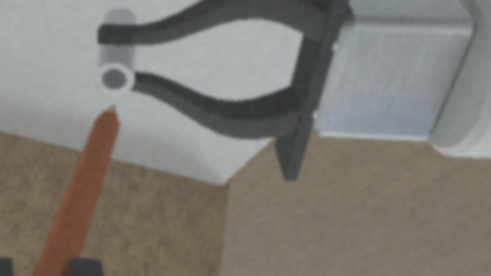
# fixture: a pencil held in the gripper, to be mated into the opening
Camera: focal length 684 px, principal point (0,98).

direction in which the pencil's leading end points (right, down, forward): [0.27, -0.34, 0.90]
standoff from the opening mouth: 14.4 mm
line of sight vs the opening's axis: 34.3 degrees
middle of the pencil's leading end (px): (113,105)
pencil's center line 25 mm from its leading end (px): (105,128)
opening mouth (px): (114,79)
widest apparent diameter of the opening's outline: 26 px
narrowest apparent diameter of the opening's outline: 21 px
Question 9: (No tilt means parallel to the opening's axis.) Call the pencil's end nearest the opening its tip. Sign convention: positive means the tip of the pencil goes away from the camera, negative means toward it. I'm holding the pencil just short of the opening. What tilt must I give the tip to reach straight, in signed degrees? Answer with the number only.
-15.3
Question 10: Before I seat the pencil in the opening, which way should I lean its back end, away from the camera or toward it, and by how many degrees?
Away from the camera, by 15.3 degrees.
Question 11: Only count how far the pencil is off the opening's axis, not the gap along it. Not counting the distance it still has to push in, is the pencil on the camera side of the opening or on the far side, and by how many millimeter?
On the far side, 2.9 mm.
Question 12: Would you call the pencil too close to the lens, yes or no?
No
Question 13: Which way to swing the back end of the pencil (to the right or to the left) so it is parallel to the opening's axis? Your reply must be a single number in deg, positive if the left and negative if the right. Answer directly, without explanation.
-5.0
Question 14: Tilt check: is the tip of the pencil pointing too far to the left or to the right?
right
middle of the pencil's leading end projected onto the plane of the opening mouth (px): (115,85)
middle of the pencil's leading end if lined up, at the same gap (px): (111,99)
